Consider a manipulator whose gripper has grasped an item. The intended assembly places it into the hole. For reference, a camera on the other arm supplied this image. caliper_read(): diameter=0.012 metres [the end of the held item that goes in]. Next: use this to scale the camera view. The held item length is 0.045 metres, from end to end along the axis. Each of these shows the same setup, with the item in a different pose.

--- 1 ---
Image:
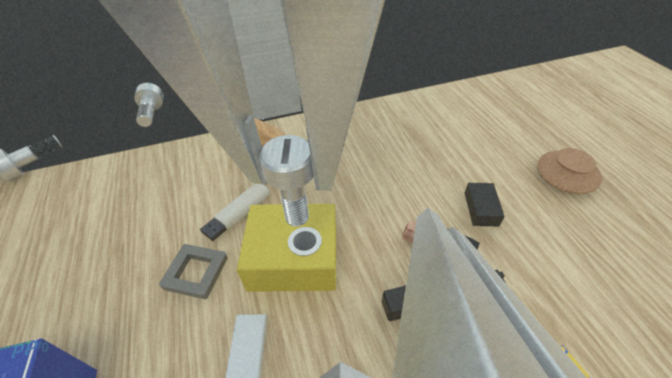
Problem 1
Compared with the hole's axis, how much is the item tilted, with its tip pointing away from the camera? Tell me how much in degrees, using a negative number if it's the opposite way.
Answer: 0
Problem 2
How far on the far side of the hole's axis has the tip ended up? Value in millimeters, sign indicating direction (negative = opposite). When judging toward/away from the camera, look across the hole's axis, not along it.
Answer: -3.9
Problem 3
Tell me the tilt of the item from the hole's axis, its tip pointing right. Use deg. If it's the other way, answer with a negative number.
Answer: 0
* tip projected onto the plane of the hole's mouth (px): [302, 246]

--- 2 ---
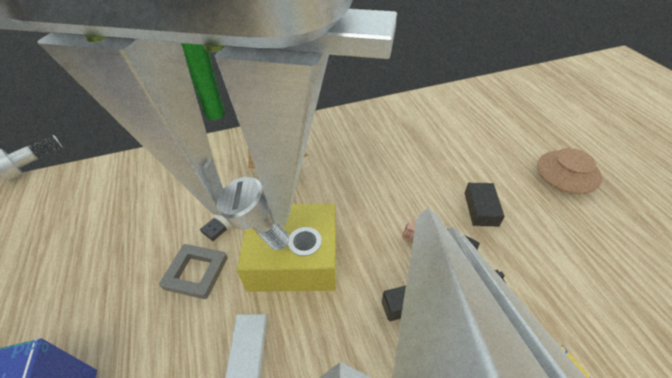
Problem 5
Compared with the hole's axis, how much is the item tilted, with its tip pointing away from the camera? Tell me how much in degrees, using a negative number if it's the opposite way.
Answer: 1
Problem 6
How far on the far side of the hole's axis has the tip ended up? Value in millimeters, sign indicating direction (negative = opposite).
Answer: -1.2
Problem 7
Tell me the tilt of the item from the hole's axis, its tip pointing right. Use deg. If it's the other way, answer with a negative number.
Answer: 17
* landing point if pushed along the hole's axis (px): [281, 247]

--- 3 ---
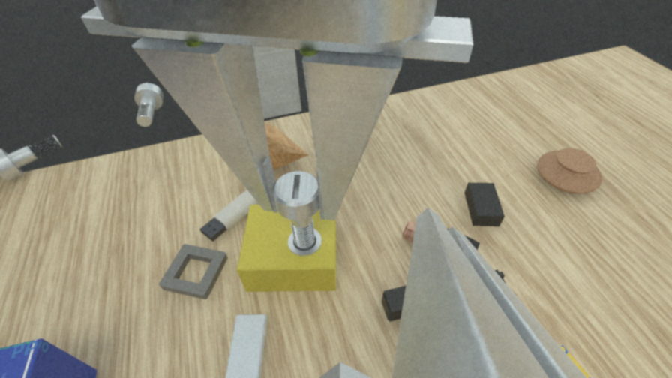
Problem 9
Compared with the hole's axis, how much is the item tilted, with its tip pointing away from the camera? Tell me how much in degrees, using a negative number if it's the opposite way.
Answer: 0
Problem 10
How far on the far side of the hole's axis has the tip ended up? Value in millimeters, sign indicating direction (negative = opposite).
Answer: 0.0
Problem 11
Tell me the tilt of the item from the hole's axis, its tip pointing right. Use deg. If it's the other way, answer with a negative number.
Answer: 0
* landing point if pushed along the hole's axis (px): [304, 240]

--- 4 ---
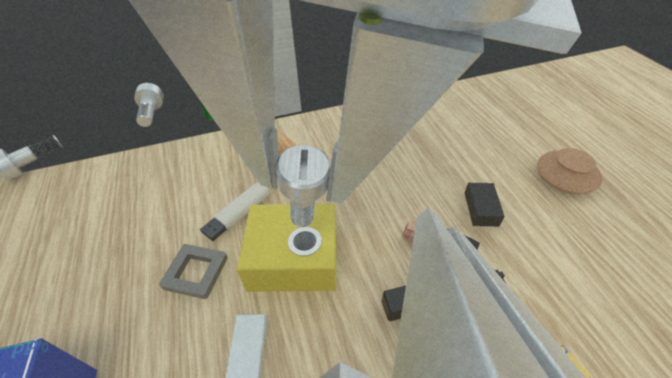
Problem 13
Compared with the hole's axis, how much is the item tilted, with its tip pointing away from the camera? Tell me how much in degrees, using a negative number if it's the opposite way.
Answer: 10
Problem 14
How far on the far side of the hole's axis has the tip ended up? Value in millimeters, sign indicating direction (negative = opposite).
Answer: -2.5
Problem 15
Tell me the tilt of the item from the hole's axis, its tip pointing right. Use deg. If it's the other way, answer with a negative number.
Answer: -5
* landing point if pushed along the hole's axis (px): [306, 244]
